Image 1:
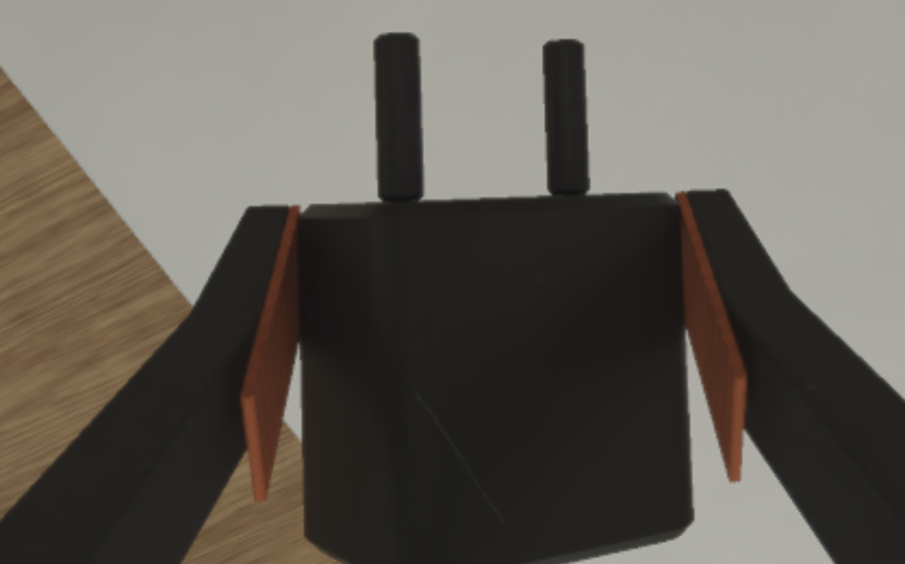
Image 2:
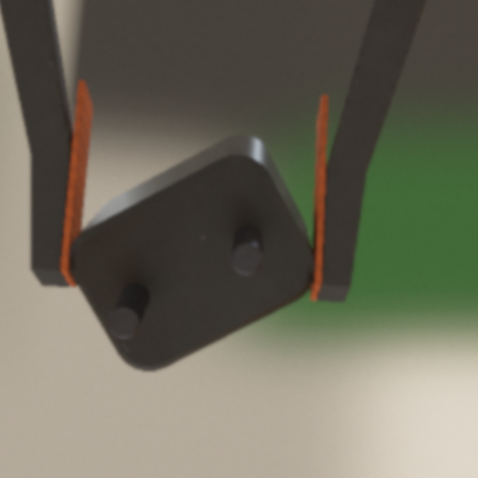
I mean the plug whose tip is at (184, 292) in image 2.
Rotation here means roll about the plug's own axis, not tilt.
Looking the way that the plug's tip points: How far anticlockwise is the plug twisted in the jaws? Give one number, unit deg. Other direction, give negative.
-31
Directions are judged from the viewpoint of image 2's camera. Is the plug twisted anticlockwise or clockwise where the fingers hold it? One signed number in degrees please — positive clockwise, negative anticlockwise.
-31
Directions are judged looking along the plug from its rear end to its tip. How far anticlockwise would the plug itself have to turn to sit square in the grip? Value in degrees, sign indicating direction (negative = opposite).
31
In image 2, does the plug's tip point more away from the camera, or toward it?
Toward
